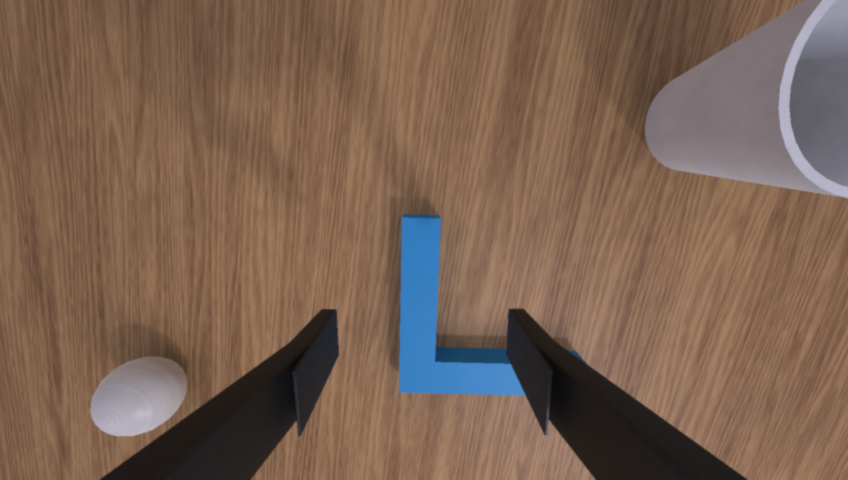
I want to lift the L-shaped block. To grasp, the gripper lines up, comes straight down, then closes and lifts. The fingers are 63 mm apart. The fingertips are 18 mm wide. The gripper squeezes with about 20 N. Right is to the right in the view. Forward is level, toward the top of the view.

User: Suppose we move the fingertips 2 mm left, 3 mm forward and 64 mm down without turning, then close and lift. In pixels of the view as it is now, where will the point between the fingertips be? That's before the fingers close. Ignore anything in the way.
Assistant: (419, 273)

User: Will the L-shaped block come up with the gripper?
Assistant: No.

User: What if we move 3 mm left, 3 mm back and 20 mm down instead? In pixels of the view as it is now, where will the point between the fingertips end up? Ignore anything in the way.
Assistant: (416, 315)

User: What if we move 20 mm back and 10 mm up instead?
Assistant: (422, 399)

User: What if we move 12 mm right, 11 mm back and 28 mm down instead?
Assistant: (448, 324)
